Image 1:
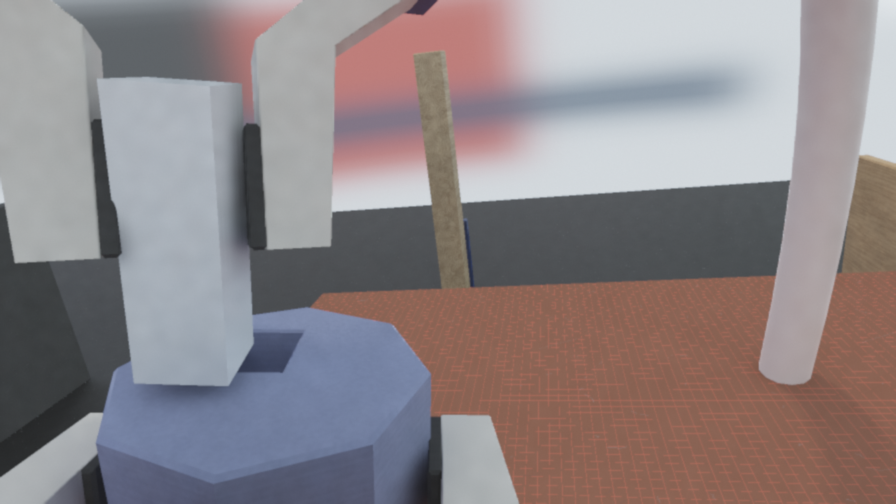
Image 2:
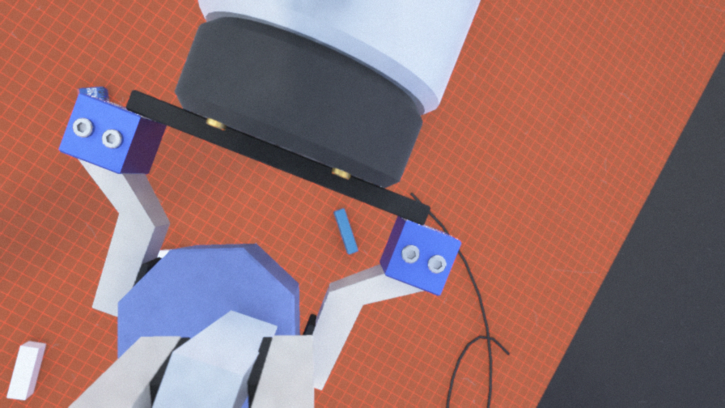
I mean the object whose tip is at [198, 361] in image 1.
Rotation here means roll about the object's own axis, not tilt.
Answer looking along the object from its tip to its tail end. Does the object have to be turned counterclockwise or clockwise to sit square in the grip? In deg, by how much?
clockwise, 19°

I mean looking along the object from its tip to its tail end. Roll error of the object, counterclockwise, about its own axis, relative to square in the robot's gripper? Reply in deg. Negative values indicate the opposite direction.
19

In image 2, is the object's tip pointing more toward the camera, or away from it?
away
